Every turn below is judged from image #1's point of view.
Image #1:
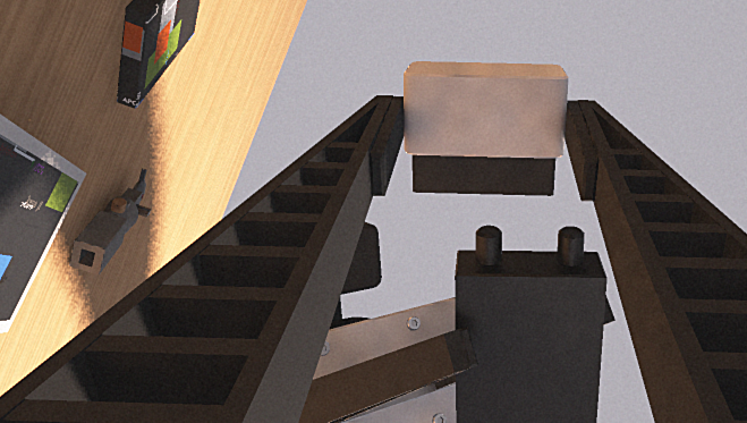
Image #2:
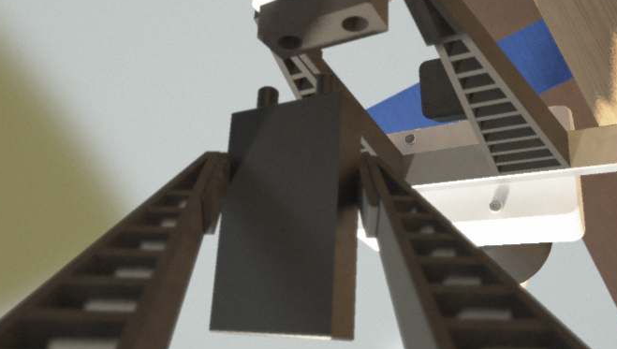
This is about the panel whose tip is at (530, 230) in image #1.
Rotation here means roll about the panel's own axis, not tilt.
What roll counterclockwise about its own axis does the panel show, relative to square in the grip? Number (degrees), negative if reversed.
-31.2
